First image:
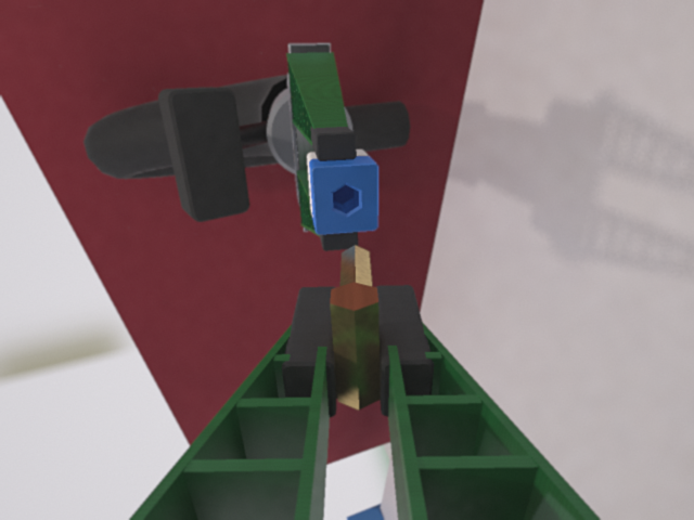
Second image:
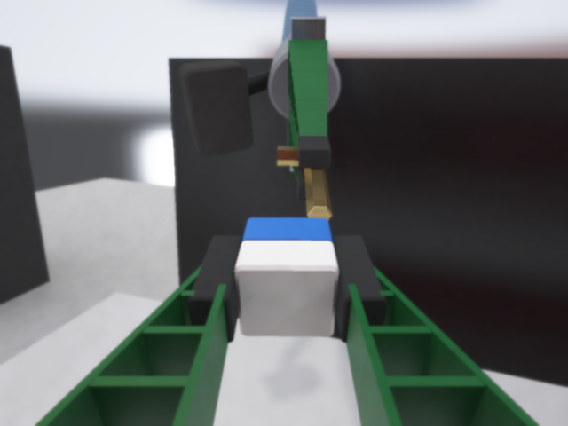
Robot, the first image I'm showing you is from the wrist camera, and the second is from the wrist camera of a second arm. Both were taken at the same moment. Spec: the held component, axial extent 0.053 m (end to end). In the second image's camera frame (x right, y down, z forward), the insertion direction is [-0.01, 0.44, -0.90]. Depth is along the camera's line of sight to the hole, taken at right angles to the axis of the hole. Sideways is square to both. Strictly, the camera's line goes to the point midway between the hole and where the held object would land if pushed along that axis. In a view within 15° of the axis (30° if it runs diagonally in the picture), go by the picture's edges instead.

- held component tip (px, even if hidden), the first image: x=355, y=258
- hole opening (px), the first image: x=346, y=200
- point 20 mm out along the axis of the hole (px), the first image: x=356, y=221
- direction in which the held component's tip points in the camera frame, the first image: [0.00, -0.44, 0.90]
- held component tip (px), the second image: x=319, y=216
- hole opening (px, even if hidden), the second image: x=287, y=249
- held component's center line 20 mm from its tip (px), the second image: x=316, y=187
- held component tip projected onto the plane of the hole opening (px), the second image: x=325, y=247
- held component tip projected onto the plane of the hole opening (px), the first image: x=345, y=232
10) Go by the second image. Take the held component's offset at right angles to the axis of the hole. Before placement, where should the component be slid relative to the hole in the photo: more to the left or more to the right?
It should be slid more to the left.
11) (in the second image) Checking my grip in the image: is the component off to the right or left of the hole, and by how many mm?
Right, 11 mm
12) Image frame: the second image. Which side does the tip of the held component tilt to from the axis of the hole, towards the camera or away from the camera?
away
